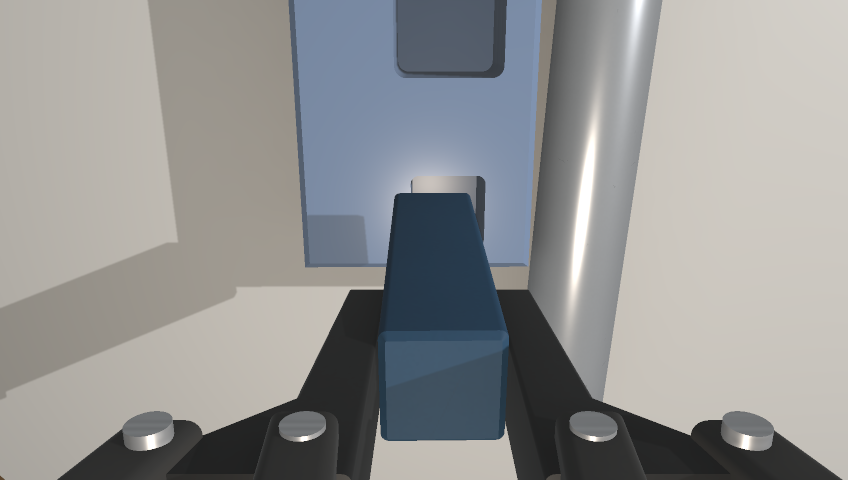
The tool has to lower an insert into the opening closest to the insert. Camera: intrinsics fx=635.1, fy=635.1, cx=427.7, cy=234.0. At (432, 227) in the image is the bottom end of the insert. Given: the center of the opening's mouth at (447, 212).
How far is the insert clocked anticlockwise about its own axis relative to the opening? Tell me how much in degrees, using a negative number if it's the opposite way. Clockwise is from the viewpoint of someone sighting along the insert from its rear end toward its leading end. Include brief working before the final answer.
Across its leading end, its midline runs from (399, 227) to (465, 227)
Matched to the opening, that would run from (399, 227) to (465, 227)
So it's rolled about 0°
Final answer: 0

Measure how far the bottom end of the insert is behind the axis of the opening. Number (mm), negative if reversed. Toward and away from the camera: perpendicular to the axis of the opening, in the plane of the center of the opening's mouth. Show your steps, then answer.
Leading end at (432, 227), opening at (447, 212)
Gap along the axis ≈ 16.3 mm
Pushed straight in, it lands at (431, 209)
Its miss has a component of 4.0 px toward the viewer
Scale that way ≈ 3.63 px/mm
Offset = 4.0 / 3.63 = 1.1 mm
Final answer: -1.1

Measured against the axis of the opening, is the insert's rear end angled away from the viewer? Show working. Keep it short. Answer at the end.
If it were straight, the insert would be seen about 17° from end-on
It's seen about 19° from end-on
Its rear end leans 19 - 17 = 2° away from the viewer, so its leading end points toward the viewer
Final answer: yes
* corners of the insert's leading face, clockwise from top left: (398, 196), (465, 195), (464, 258), (399, 258)
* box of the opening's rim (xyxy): [410, 175, 485, 247]
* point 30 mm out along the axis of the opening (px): (452, 248)
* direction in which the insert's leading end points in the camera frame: [-0.02, -0.34, 0.94]
